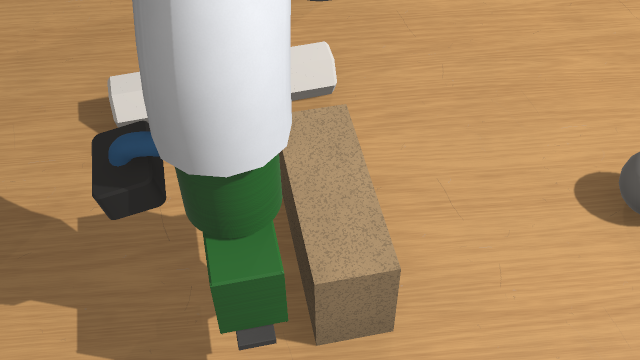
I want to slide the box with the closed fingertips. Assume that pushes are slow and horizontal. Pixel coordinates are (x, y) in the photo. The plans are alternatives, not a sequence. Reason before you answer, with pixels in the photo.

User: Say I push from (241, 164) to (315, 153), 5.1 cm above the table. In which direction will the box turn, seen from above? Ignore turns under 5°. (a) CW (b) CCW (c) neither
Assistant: Center of mass: (331, 219)
Looking along the push, its line passes 5.5 cm left of the center of mass.
Pushing on the left turns it clockwise.
Answer: a

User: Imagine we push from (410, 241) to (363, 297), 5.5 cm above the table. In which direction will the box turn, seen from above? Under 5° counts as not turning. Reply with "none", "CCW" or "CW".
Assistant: Center of mass: (331, 219)
Looking along the push, its line passes 6.1 cm left of the center of mass.
Pushing on the left turns it clockwise.
Answer: CW
